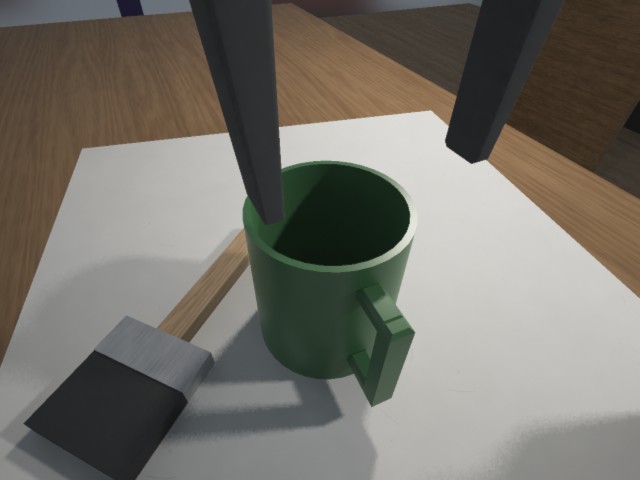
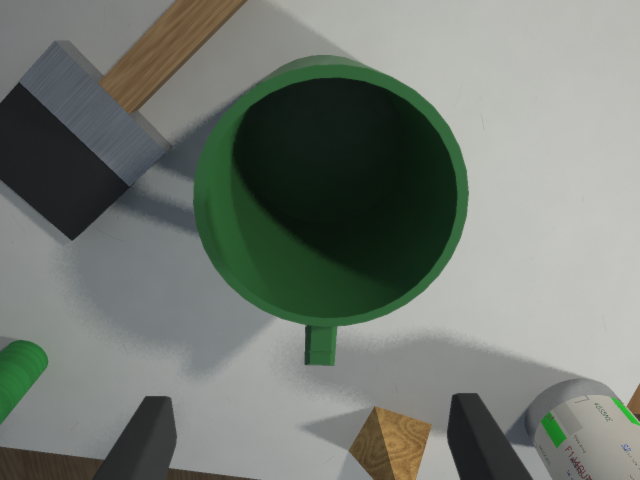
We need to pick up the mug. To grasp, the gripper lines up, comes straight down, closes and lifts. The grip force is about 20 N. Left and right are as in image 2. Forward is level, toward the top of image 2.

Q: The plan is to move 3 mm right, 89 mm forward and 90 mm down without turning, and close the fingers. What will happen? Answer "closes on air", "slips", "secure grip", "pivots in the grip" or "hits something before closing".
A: slips

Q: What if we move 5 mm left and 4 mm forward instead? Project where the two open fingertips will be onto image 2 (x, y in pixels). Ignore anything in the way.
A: (151, 405) and (430, 402)
